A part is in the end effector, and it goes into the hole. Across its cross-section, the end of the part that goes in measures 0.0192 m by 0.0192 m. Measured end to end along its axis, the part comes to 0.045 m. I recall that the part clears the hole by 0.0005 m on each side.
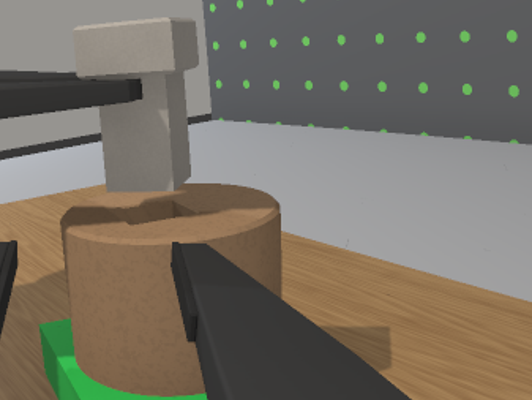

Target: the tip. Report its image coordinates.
(150, 183)
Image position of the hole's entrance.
(153, 210)
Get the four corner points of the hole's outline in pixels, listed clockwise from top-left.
(108, 209), (172, 198), (200, 212), (131, 224)
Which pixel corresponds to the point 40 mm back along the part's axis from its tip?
(138, 41)
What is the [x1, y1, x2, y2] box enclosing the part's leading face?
[106, 176, 191, 191]
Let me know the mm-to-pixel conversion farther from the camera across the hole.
0.9
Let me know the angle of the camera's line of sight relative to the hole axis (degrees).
75 degrees
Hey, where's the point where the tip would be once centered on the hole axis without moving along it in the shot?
(151, 184)
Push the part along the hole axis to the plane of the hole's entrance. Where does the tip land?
(152, 210)
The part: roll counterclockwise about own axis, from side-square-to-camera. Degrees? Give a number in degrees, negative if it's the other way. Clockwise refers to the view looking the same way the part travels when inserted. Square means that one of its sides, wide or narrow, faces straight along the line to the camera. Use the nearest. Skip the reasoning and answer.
-18
